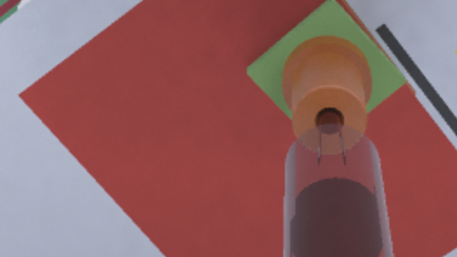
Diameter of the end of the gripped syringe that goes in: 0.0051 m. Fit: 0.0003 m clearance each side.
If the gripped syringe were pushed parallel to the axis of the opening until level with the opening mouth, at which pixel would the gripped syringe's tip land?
[329, 120]

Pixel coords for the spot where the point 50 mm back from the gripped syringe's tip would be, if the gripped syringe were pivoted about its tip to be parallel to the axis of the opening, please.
[338, 244]

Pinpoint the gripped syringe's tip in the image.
[329, 121]

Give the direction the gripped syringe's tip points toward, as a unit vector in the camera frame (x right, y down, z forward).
[0.00, -0.42, 0.91]

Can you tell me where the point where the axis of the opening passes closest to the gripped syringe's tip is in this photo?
[329, 122]

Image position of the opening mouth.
[329, 120]

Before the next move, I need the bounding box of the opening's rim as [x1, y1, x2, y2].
[314, 107, 344, 134]

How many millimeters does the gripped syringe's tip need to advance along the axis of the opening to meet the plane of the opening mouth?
0.7 mm

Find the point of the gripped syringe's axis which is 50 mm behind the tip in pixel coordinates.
[337, 245]
